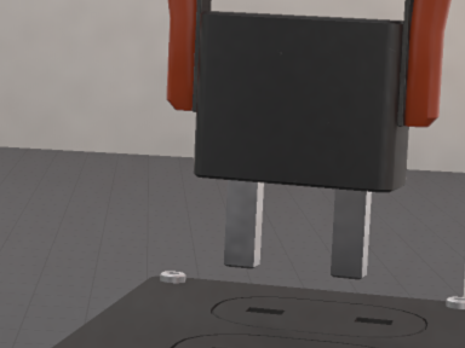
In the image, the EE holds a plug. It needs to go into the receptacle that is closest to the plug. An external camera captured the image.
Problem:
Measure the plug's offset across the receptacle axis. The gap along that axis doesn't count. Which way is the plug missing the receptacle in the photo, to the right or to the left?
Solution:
It's missing it to the left.

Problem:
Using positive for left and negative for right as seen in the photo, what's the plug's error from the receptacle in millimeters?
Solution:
+5.5 mm

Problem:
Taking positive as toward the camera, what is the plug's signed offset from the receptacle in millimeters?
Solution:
+5.0 mm

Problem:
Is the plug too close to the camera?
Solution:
Yes.
